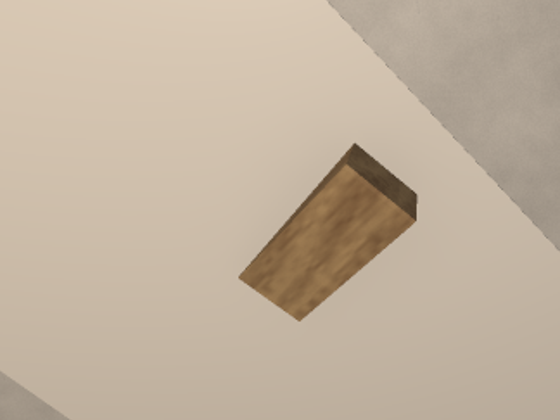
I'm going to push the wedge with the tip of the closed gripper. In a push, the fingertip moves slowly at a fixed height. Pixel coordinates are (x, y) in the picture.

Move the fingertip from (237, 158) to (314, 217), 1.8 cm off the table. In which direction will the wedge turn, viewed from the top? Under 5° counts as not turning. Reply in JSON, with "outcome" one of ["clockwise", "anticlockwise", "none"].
{"outcome": "none"}
